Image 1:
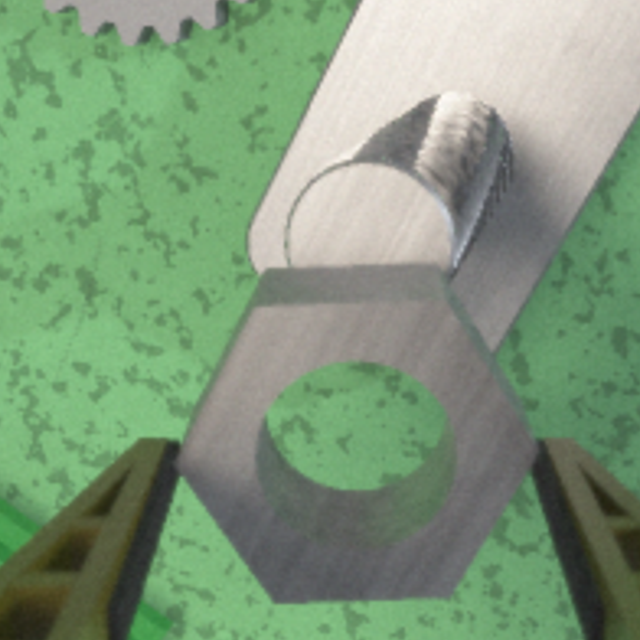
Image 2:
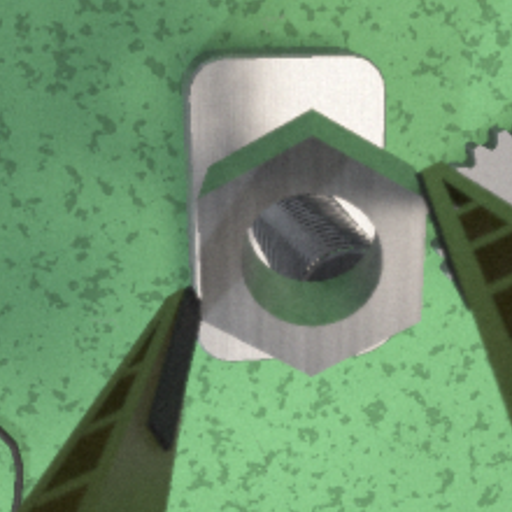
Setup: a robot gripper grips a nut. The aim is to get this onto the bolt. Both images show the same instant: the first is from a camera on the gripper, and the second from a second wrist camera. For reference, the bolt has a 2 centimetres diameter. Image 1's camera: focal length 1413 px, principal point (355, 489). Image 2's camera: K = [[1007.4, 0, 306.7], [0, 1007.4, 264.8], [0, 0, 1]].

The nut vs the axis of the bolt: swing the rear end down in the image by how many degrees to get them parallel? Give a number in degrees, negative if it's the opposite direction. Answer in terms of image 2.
-5
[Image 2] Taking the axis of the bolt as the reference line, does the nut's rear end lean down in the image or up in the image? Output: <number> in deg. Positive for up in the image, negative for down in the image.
-5
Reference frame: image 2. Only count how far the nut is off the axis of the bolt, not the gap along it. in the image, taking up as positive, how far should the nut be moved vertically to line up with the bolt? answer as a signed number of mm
-15 mm
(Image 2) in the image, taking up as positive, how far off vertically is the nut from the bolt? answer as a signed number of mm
+15 mm
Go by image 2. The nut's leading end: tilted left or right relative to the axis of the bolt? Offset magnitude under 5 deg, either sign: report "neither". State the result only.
Right
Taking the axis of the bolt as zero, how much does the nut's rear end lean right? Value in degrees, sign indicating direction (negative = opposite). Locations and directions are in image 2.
-10
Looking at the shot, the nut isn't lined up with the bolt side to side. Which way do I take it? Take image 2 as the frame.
Right
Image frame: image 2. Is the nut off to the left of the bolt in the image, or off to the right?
It's off to the left.
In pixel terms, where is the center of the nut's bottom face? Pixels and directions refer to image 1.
(356, 405)
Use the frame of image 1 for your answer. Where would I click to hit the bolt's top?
(368, 247)
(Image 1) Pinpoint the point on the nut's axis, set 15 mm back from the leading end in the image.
(356, 451)
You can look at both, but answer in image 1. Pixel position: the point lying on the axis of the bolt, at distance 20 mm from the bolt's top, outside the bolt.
(331, 287)
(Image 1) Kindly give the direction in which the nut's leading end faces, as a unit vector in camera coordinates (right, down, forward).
[0.00, -0.37, 0.93]
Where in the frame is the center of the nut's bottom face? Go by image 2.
(311, 222)
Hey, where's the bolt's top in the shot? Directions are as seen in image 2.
(351, 305)
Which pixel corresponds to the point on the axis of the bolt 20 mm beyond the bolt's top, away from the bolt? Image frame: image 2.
(380, 348)
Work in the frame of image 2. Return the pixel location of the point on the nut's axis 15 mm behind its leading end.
(311, 256)
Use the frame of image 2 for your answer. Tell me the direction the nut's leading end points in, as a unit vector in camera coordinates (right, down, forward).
[0.00, -0.37, 0.93]
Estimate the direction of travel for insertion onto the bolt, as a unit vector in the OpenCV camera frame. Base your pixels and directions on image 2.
[-0.17, -0.29, 0.94]
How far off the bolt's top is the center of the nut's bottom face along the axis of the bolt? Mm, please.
4 mm
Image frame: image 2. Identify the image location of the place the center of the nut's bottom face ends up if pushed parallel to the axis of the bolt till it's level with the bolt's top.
(307, 217)
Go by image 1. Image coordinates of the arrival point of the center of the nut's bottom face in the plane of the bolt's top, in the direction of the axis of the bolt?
(362, 396)
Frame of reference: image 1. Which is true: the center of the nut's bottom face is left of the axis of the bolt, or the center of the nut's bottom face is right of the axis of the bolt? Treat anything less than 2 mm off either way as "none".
none
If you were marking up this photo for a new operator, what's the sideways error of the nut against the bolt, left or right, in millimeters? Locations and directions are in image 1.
Left, 1 mm
